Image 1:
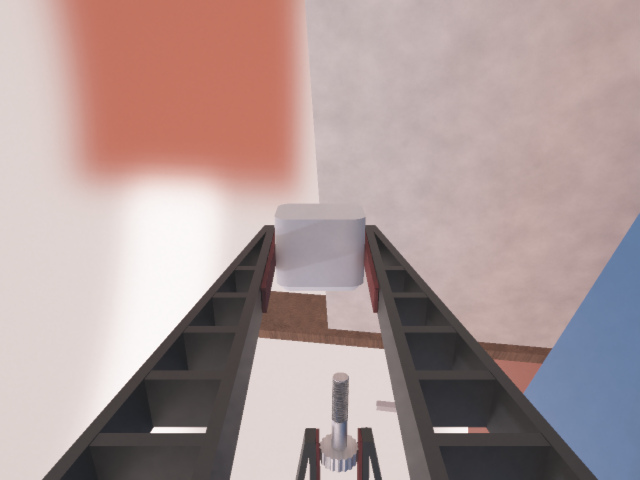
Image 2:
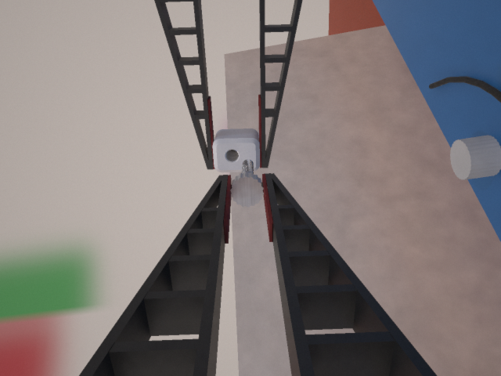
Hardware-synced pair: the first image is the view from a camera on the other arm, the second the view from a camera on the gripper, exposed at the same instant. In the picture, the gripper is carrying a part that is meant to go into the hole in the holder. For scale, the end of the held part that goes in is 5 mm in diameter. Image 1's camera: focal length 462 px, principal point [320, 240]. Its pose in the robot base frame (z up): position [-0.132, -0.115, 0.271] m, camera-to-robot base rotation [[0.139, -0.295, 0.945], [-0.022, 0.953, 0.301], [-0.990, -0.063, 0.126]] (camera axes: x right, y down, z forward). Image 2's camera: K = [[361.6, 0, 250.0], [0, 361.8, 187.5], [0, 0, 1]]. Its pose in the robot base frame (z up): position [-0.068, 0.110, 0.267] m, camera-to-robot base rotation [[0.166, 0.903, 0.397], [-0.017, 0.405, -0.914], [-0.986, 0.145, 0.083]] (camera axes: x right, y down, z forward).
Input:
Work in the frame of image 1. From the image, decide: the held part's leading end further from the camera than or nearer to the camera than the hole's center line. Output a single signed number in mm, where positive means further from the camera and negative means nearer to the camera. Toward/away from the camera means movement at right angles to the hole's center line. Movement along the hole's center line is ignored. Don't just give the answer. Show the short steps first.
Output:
Image 1: tip at [340, 376], hole at [312, 281]
Image 2: tip at [247, 164], hole at [232, 155]
Let g be the gap along the axis, d the offset away from image 1's camera, and s the offset to the right in image 1
s ≈ 8.2 mm
In image 1 it looks 27.6 mm out along the axis: 0.92 g - 0.38 d + 0.01 s = 27.6
In image 2 it looks 2.7 mm out along the axis: 0.32 g + 0.93 d - 0.17 s = 2.7
Solving: g = 27.8 mm, d = -5.2 mm
So: -5.2
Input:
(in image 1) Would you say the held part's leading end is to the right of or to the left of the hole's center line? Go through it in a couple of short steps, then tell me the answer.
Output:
Tip at [340, 376], hole at [312, 281]
Gap along the axis ≈ 27.7 mm
Pushed straight in, it lands at [342, 288]
Its miss has a component of 29.5 px to the right
Scale that way ≈ 3.59 px/mm
Offset = 29.5 / 3.59 = 8.2 mm
So: right
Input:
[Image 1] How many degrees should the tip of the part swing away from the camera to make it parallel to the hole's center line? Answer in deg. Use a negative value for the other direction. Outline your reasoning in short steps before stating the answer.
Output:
Tip at [340, 376]
20 mm back along its center line: [339, 433]
If it were straight, that would be at [340, 433]
The difference has a component of 0.0 px nearer to the camera
At about 2.3 px/mm, that's 0.0 / 2.3 = 0.0 mm
Its tail end leans asin(0.0 / 20) = 0° that way
So: 0
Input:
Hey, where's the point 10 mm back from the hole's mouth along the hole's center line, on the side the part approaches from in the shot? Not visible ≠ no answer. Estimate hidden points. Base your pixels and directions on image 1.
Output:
[312, 313]
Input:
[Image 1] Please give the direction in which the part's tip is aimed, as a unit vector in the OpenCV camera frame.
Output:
[0.01, -0.95, -0.30]
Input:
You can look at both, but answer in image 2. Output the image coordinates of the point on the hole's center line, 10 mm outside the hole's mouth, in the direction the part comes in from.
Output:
[231, 162]
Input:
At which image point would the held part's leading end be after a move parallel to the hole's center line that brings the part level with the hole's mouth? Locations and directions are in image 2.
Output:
[248, 145]
